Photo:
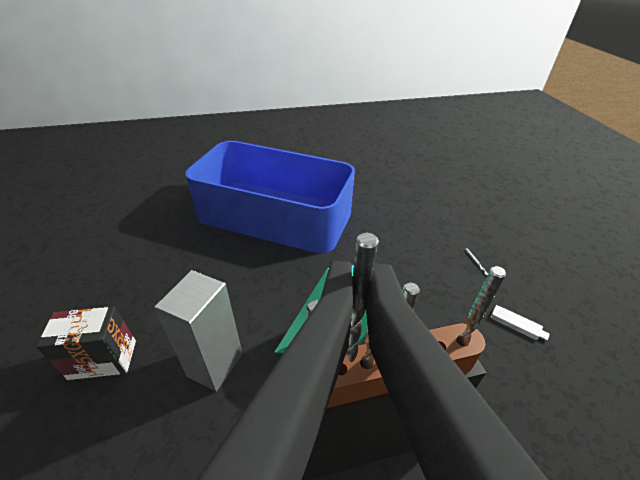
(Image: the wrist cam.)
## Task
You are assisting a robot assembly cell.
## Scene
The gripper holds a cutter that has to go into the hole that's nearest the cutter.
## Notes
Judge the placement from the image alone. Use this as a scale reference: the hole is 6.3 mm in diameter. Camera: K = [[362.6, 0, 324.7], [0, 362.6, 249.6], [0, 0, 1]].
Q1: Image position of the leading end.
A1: x=349, y=355
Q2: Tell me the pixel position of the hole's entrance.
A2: x=340, y=369
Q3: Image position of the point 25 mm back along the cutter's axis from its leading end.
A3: x=354, y=322
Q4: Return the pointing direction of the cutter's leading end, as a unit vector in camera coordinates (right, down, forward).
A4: [-0.02, 0.69, 0.72]
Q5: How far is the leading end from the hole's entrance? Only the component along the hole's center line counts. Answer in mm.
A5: 21.5 mm
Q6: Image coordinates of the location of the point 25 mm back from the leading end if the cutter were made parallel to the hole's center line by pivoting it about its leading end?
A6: x=354, y=319
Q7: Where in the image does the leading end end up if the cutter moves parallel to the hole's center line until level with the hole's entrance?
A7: x=346, y=380
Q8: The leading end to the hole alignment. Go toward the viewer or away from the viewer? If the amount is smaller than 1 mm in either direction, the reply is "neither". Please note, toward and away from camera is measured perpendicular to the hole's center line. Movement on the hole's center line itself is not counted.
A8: away
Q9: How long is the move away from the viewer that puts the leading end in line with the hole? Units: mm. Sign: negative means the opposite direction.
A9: 5.3
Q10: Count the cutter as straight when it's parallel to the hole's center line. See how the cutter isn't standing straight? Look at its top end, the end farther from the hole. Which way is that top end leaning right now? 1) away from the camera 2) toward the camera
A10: 2
